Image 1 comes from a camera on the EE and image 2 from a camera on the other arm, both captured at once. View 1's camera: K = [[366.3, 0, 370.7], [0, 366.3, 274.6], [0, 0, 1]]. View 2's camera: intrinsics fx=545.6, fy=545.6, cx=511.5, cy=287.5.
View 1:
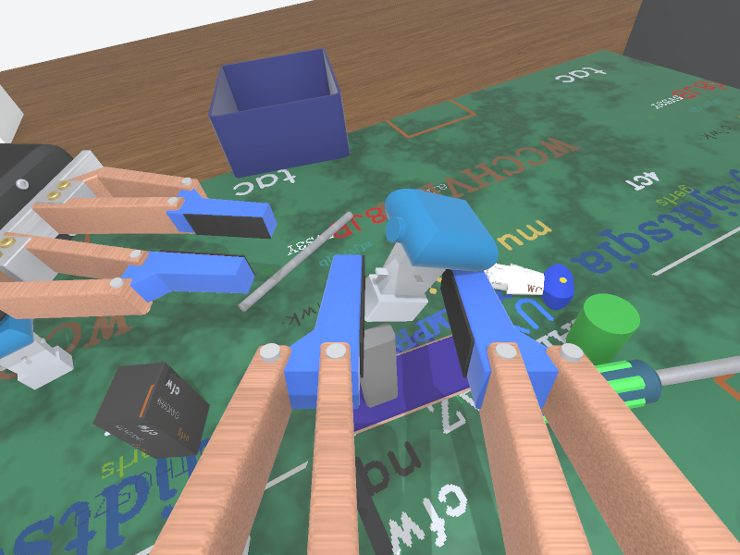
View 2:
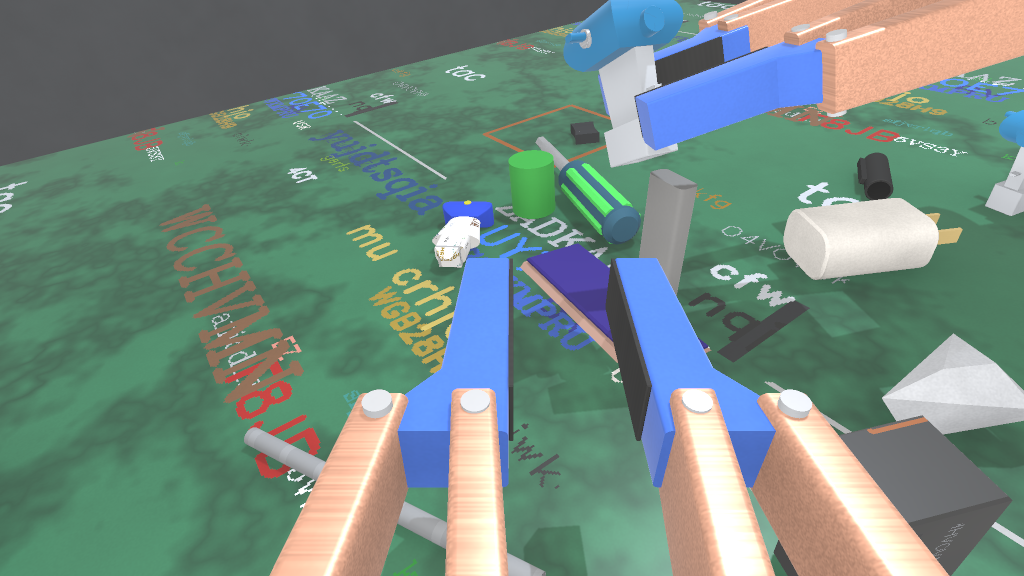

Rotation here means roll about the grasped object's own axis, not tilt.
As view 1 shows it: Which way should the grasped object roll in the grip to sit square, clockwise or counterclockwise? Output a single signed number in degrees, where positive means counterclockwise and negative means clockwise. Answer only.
-19
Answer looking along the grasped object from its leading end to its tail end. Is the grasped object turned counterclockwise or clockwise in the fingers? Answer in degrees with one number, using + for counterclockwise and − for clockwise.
-19
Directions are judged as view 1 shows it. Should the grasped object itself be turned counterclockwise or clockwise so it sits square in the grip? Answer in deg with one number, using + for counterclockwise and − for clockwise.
-19
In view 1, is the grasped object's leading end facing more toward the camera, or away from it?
Away
